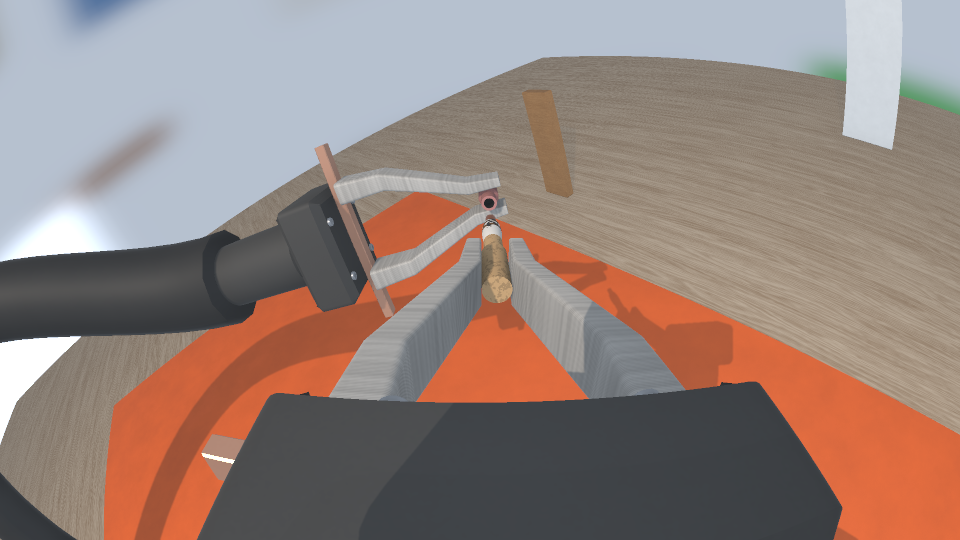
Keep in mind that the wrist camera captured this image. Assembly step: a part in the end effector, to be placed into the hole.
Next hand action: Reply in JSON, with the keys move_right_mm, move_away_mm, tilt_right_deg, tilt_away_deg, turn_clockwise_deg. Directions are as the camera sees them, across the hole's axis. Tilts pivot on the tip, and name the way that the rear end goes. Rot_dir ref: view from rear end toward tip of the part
{"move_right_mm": 0.0, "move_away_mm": 0.0, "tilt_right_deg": 0, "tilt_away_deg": 0, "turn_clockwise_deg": 0}
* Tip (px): (490, 218)
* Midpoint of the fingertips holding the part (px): (494, 260)
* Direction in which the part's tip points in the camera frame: [0.00, -0.44, 0.90]
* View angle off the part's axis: 19 degrees
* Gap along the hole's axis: 26 mm
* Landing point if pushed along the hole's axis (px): (489, 203)
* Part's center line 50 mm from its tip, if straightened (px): (494, 264)
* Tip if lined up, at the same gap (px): (490, 218)
